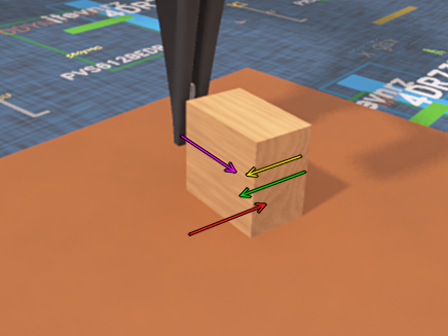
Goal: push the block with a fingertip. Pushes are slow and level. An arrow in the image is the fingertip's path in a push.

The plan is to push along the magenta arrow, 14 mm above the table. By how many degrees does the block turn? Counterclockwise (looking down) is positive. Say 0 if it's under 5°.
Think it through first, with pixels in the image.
The push goes from [181, 135] to [234, 171].
In the image, it goes mostly right.
The center of mass is at [244, 159]. Projected to the push's height, it's at [244, 177].
The push's line passes through the center of mass.
Pushing right, through the center of mass, slides it with almost no turn.
Answer: 0
